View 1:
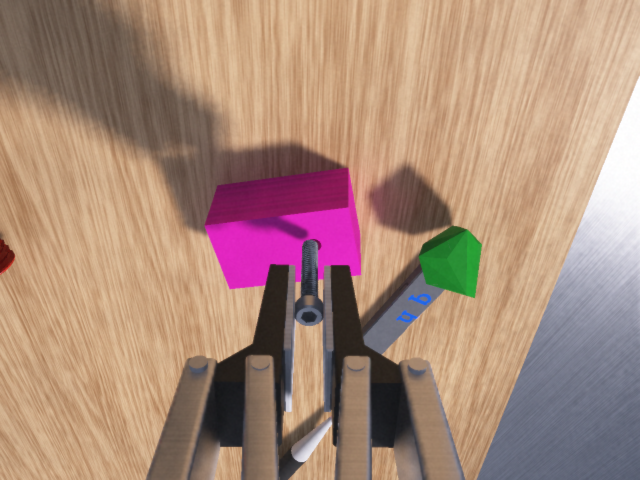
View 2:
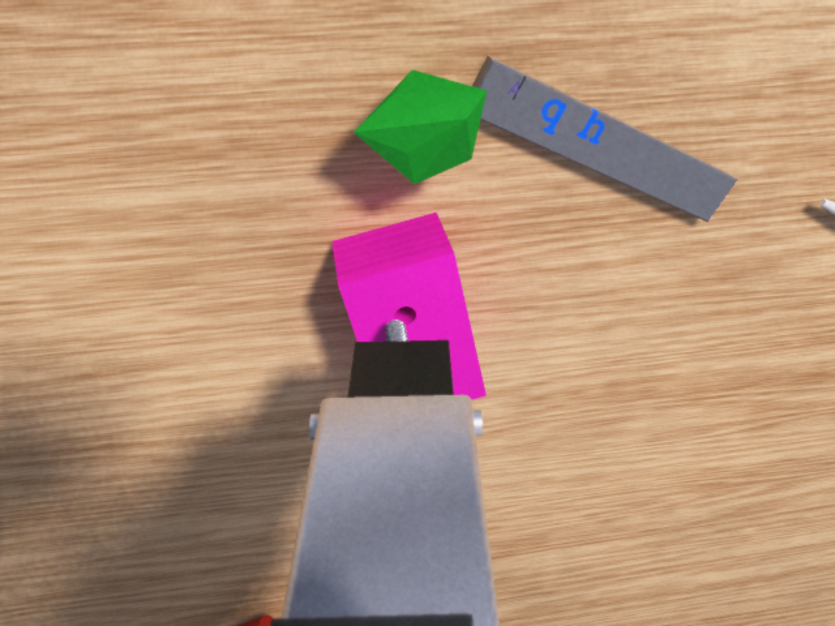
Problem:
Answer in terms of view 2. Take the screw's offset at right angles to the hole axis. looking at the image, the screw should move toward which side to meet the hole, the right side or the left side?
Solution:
the right side
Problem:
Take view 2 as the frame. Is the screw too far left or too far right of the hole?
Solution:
left
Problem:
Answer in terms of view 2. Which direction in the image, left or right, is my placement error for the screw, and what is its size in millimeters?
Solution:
Left, 4 mm
